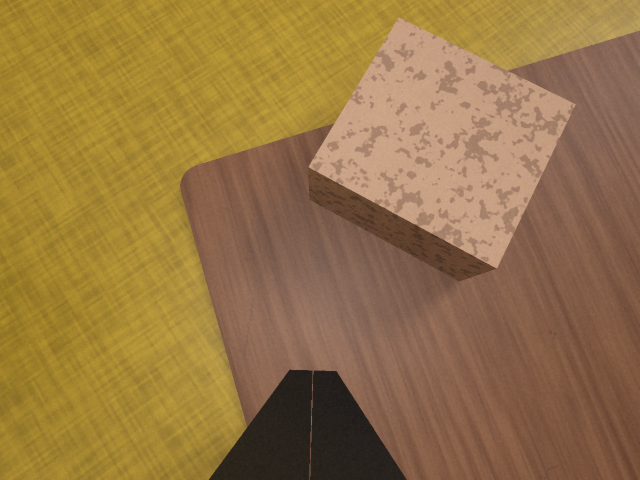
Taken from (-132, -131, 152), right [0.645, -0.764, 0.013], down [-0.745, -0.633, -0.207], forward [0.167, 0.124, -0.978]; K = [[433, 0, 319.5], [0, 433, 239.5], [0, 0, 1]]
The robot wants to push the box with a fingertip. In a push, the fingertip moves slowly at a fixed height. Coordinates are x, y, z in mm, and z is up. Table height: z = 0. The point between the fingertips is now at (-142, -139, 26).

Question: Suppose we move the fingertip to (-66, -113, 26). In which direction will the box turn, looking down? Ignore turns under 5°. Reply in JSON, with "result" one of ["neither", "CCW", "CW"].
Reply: {"result": "CW"}

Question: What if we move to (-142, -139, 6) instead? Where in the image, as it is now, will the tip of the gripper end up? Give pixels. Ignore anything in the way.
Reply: (311, 374)

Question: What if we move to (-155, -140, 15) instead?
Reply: (285, 413)

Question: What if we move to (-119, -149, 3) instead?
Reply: (378, 338)

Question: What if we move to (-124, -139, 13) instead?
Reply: (349, 329)
